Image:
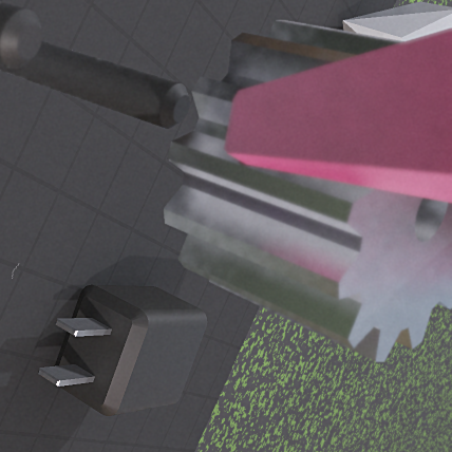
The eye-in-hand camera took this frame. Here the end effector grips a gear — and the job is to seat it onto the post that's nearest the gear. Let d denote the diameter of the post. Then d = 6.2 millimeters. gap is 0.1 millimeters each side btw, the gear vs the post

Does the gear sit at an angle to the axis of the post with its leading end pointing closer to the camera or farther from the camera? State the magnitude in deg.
farther, 9°
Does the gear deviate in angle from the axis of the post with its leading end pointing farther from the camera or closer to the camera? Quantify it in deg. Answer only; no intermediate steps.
farther, 9°
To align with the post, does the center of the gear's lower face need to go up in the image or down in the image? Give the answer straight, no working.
up
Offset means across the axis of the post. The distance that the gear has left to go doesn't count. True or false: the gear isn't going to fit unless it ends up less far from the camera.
False
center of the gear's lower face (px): [255, 154]
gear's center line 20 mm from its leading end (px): [422, 208]
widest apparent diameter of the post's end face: 29 px
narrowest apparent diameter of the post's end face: 14 px
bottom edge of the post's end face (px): [176, 122]
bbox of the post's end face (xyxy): [173, 95, 189, 122]
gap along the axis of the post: 11.9 mm
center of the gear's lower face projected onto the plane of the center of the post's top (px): [170, 125]
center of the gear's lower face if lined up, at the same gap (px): [267, 136]
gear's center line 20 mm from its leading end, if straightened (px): [431, 215]
